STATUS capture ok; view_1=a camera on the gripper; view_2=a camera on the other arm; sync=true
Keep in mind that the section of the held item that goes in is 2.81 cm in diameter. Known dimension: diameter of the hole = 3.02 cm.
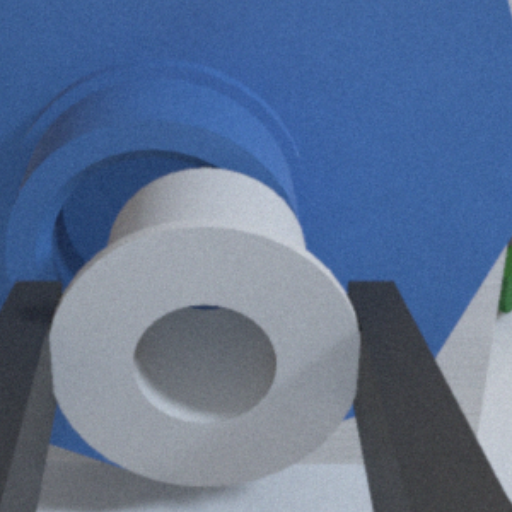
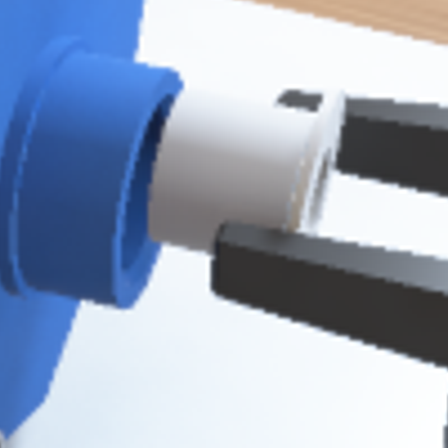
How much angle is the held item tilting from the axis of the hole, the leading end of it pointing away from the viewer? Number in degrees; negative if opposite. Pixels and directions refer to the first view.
-1
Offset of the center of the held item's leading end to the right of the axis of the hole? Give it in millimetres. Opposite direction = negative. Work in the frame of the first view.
7.4
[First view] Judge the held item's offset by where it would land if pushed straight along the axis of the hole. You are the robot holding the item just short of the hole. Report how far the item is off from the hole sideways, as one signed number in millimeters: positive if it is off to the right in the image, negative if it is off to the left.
+7.4 mm
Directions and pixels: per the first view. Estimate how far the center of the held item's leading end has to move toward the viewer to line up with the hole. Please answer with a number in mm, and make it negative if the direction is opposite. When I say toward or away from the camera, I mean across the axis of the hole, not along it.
-1.4
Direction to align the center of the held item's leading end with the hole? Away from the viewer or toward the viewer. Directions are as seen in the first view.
away
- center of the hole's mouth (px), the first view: (154, 259)
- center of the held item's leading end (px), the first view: (206, 258)
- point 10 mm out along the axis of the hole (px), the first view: (151, 294)
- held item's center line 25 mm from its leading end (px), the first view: (204, 359)
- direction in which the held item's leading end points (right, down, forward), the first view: [0.01, -0.48, 0.88]
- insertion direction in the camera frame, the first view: [0.00, -0.46, 0.89]
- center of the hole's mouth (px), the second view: (151, 191)
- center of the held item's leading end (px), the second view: (172, 164)
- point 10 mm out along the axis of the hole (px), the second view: (206, 202)
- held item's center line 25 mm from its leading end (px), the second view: (309, 195)
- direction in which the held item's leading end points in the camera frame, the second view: [-0.94, -0.24, 0.23]
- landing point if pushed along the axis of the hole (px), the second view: (164, 163)
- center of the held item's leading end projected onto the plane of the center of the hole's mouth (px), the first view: (206, 253)
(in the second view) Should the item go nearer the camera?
Yes
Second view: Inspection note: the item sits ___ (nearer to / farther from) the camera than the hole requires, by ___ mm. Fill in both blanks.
Farther from, 5.4 mm
